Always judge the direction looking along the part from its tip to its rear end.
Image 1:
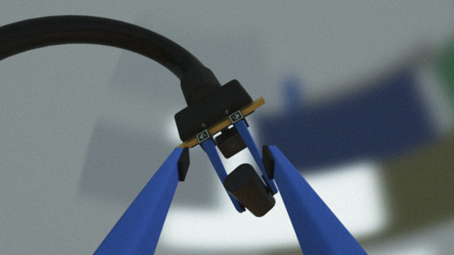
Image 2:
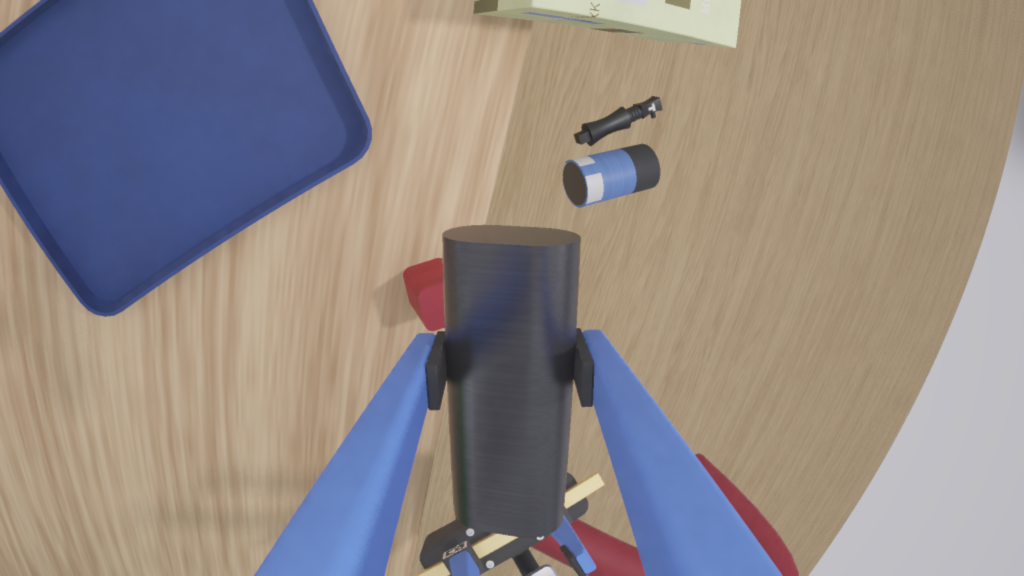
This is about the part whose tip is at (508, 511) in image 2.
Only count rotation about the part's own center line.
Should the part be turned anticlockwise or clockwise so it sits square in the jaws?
clockwise
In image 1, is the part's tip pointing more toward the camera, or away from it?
toward
